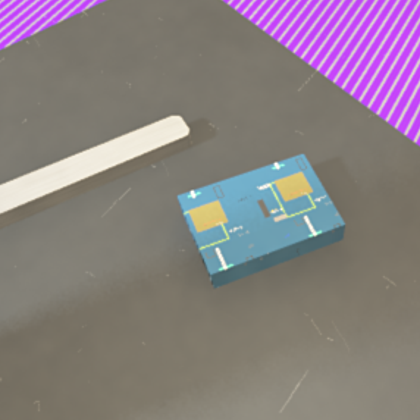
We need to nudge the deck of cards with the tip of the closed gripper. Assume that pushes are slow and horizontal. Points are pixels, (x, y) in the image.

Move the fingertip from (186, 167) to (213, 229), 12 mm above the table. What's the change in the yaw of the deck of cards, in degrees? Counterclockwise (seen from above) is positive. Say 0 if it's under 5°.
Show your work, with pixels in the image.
In the image, it goes mostly down.
The center of mass is at (261, 218).
The push's line passes left of the center of mass.
Pushing down, left of the center of mass, turns it counterclockwise.
Answer: 29
